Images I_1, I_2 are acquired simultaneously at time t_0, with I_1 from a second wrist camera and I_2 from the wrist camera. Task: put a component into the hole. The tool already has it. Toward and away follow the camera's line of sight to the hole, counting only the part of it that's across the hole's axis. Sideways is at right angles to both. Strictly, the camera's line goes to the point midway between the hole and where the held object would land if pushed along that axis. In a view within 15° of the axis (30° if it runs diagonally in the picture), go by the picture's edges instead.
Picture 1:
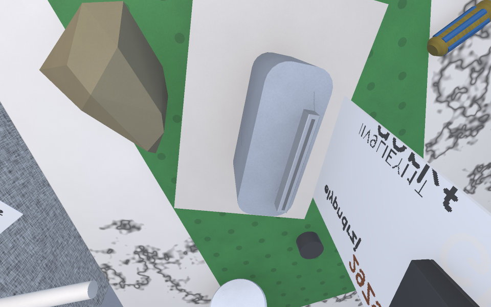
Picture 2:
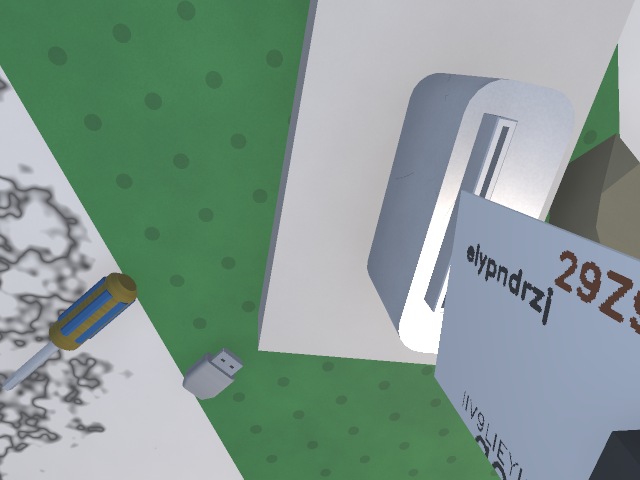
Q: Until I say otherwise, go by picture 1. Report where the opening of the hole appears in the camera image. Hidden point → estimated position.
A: (296, 169)
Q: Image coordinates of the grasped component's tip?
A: (327, 152)
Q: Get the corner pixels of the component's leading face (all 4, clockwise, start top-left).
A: (342, 99), (344, 99), (314, 194), (313, 194)
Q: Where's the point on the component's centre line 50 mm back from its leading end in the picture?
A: (391, 248)
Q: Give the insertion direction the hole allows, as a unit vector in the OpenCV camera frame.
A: [-0.11, -0.45, 0.88]
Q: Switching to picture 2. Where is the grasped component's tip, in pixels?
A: (448, 288)
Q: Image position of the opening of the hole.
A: (472, 224)
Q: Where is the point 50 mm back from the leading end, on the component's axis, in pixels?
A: (575, 411)
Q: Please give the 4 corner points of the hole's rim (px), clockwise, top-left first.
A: (502, 127), (508, 129), (446, 306), (441, 306)
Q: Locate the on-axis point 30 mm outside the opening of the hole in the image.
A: (533, 273)
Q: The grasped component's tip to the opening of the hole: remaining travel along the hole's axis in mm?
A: 10.3 mm
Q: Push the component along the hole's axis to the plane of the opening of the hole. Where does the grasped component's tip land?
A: (434, 271)
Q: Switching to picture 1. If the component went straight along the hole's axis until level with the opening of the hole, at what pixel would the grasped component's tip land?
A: (318, 143)
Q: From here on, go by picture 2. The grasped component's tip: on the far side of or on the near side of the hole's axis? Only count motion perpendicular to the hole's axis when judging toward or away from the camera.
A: far side
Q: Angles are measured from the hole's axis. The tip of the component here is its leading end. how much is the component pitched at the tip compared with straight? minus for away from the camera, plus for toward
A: -4°
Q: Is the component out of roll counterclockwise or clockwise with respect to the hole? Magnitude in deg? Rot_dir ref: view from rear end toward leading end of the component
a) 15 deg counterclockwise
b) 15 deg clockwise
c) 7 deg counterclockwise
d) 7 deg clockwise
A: c
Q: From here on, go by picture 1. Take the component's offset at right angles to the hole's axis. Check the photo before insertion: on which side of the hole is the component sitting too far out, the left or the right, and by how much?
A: The right, 16.3 mm
